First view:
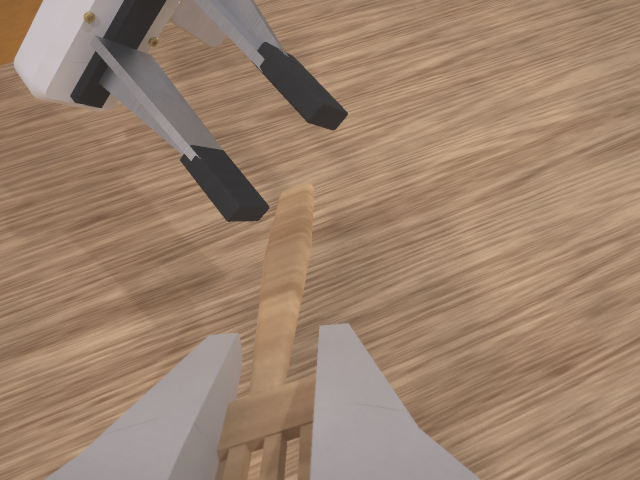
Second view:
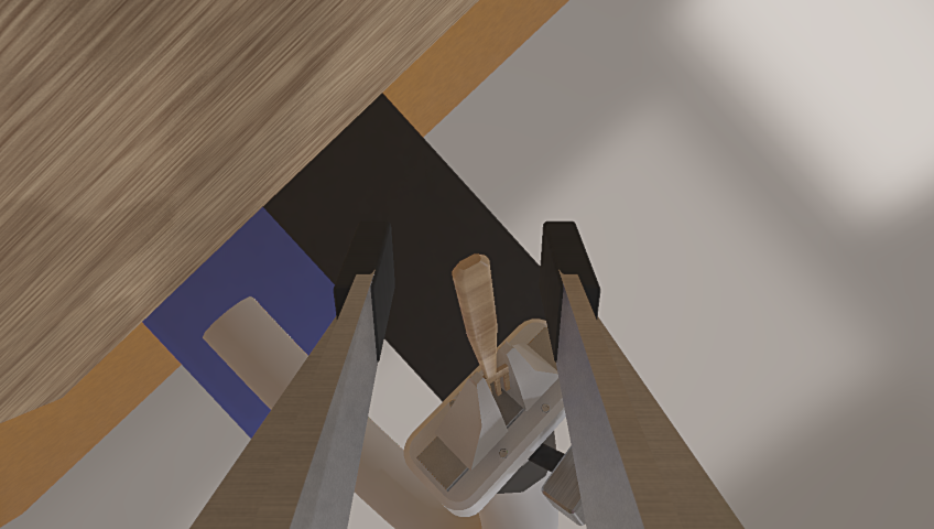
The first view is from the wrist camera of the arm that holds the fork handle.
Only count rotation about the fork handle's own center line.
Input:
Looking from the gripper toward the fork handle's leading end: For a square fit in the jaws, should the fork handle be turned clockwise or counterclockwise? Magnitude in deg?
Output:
16° clockwise
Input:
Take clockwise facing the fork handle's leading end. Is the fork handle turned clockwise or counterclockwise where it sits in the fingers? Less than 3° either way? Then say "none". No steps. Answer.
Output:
clockwise
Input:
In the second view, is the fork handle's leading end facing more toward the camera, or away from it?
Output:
toward
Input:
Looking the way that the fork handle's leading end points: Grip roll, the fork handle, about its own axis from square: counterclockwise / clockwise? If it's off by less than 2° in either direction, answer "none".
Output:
counterclockwise
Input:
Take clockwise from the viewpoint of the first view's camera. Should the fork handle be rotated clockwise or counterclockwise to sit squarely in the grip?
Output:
clockwise
